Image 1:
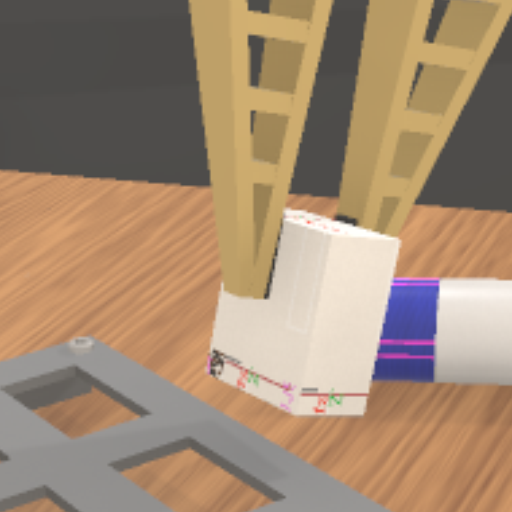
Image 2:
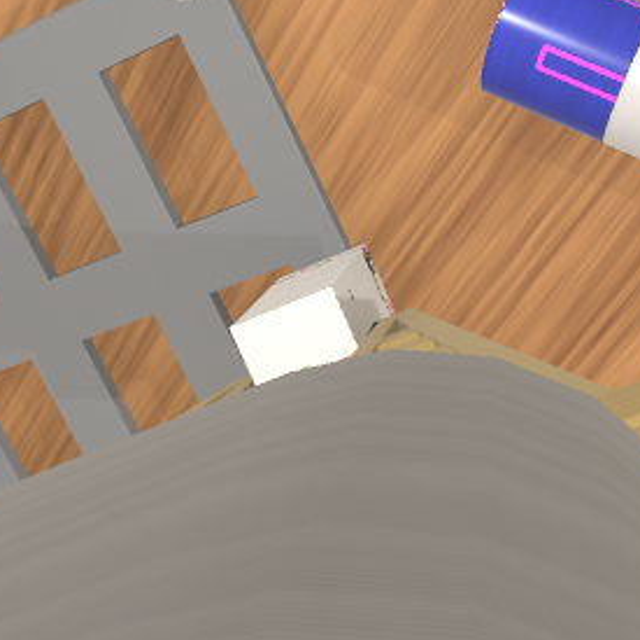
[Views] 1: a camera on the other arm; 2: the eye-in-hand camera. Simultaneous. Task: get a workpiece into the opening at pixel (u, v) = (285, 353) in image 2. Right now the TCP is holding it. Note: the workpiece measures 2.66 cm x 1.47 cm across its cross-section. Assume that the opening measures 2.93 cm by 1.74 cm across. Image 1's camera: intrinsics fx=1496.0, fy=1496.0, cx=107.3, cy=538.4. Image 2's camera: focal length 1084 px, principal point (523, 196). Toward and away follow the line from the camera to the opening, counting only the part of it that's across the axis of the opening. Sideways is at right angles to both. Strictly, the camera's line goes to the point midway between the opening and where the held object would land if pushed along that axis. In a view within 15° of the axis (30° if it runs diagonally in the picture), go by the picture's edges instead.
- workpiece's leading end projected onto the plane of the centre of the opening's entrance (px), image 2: (378, 312)
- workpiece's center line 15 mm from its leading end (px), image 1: (299, 309)
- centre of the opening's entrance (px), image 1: (194, 480)
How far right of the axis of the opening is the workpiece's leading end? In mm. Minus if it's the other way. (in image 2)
+6.3
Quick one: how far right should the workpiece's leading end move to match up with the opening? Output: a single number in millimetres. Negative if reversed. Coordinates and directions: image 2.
-6.3
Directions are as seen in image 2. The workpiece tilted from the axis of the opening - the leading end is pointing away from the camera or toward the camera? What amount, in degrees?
16° away
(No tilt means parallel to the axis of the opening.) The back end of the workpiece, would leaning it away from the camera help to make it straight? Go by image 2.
Yes
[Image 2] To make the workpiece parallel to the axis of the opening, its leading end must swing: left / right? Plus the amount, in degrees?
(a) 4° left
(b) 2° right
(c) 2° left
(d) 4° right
d
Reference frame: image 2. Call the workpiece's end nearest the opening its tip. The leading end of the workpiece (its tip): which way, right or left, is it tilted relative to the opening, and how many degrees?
Left, 4°
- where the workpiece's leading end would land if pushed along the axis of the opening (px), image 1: (283, 443)
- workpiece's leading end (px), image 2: (356, 336)
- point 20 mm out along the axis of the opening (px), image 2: (229, 408)
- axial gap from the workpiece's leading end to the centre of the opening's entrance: 9.7 mm
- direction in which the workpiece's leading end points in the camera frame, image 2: [0.00, -0.15, 0.99]
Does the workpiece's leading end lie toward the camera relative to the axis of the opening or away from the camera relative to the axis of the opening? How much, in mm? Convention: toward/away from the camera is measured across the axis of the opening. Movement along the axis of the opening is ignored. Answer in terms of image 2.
19.1 mm toward
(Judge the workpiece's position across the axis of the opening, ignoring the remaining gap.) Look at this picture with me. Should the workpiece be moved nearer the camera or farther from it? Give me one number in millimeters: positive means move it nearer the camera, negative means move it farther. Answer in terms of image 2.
-19.1 mm
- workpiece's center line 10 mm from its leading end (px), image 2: (345, 354)
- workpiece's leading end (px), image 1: (282, 394)
